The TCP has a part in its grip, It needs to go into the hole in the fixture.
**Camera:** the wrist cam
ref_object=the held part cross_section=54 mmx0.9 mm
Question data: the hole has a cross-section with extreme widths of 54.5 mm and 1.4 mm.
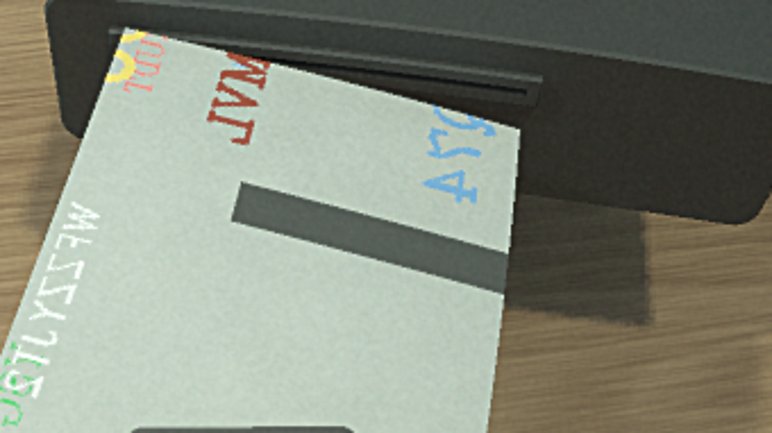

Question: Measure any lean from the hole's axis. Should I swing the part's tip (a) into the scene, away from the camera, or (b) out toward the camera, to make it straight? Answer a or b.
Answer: a

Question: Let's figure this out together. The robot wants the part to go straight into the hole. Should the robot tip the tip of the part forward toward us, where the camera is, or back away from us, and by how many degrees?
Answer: Back away from us, 2 degrees.

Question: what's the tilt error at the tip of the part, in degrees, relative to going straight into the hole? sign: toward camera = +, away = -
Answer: +2°

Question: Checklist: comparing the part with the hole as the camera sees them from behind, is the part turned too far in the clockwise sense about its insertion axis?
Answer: Yes

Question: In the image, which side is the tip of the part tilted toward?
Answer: Right

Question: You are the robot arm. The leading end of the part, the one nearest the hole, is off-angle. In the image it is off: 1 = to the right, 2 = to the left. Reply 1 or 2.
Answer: 1
